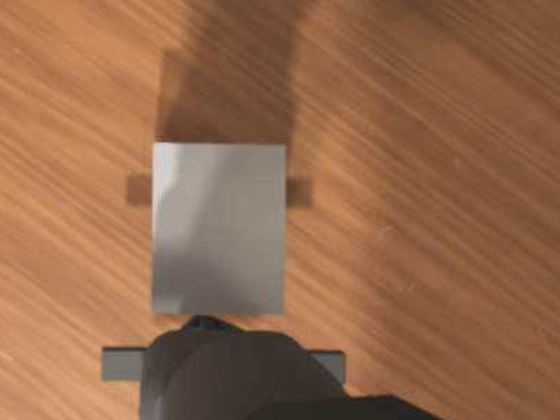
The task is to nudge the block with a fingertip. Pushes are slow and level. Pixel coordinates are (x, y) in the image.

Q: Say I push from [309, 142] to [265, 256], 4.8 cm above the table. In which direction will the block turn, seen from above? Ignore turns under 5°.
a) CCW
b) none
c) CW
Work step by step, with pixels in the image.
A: In the image, it goes mostly down.
The center of mass is at [209, 225].
The push's line passes right of the center of mass.
Pushing down, right of the center of mass, turns it clockwise.
Answer: c
